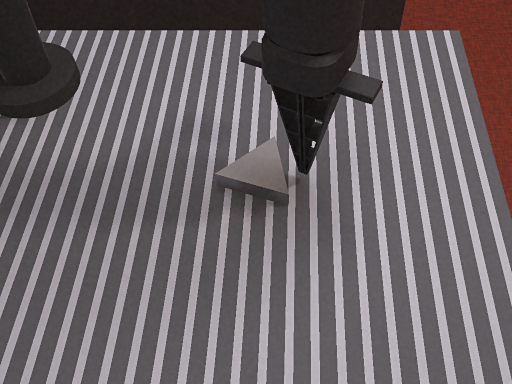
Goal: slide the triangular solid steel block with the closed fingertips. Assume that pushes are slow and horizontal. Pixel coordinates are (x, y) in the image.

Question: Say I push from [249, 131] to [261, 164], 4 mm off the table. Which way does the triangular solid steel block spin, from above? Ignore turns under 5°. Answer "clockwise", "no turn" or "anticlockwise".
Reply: clockwise
